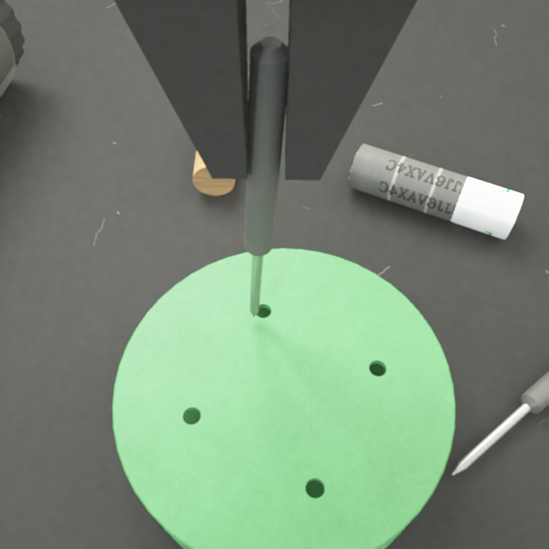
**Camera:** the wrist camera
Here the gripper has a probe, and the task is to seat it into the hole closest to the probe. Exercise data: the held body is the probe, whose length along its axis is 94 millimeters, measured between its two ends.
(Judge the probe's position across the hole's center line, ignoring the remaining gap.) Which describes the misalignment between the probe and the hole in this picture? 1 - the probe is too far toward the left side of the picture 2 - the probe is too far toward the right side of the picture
1
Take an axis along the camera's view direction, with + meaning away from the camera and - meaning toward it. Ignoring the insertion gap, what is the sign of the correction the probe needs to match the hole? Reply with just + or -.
+
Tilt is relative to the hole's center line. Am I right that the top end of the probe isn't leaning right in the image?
No
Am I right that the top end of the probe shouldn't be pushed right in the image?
Yes
